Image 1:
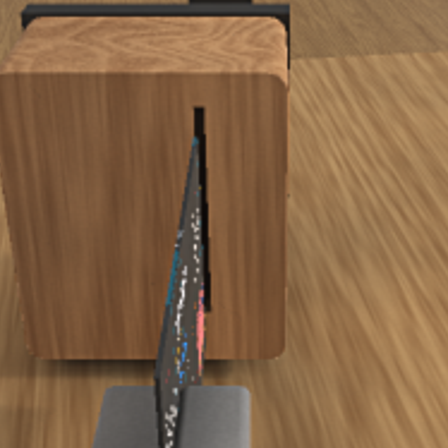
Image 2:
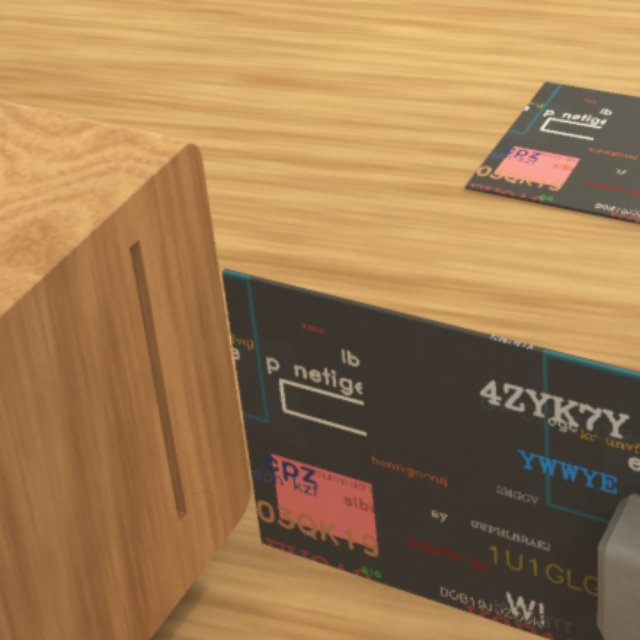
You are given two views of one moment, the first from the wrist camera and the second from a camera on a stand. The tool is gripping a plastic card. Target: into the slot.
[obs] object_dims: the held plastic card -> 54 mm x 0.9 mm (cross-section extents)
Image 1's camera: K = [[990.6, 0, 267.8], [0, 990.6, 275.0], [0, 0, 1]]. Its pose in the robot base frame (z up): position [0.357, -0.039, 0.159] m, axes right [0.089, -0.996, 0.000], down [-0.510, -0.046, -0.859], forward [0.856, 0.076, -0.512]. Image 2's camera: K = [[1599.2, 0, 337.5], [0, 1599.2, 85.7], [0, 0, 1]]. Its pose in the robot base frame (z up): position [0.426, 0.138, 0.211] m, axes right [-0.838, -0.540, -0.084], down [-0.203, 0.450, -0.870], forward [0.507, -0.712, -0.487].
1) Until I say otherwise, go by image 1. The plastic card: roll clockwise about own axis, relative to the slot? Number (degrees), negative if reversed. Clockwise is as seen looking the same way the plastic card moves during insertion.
0
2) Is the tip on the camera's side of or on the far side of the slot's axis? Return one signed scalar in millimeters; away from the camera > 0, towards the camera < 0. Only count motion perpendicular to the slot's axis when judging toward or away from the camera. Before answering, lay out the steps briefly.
Image 1: tip at (199, 247), slot at (203, 215)
Image 2: tip at (243, 412), slot at (160, 388)
Let g be the gap along the axis, d the offset away from image 1's camera, and s the offset to the right in image 1
s ≈ 0.2 mm
In image 1 it looks 7.1 mm out along the axis: 0.46 g + 0.89 d = 7.1
In image 2 it looks 13.3 mm out along the axis: 0.87 g + 0.31 d + 0.39 s = 13.3
Solving: g = 15.1 mm, d = 0.2 mm
=> 0.2
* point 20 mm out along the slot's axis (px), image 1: (198, 257)
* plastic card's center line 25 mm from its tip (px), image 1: (192, 306)
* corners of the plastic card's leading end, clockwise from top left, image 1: (193, 142), (197, 142), (205, 339), (201, 339)
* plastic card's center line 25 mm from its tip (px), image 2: (388, 455)
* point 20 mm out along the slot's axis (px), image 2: (269, 420)
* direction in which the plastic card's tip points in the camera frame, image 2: [-0.88, -0.16, 0.44]
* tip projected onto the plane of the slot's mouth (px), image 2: (160, 388)
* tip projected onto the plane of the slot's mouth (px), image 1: (203, 216)
